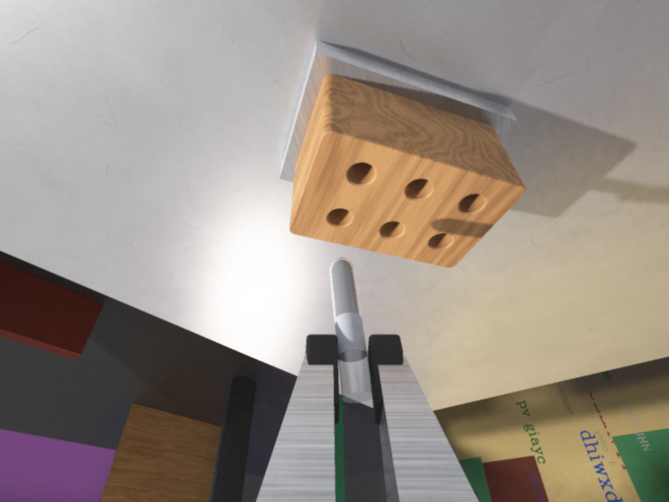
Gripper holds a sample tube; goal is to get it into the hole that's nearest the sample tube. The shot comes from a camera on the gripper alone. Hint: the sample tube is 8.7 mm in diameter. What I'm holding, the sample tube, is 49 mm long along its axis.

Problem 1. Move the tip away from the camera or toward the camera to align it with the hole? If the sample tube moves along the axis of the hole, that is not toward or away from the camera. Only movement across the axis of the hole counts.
away
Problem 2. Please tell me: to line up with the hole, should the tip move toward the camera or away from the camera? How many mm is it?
away, 5.5 mm
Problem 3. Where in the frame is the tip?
[340, 260]
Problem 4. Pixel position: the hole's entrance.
[339, 218]
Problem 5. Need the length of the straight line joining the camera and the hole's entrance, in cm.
15.7 cm
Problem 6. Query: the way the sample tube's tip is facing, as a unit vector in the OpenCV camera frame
[-0.08, -0.76, 0.65]
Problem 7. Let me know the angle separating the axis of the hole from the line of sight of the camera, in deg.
45°
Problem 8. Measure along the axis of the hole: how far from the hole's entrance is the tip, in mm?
27.0 mm
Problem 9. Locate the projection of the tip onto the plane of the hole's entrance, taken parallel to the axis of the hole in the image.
[339, 208]
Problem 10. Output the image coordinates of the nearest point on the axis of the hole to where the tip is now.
[341, 269]
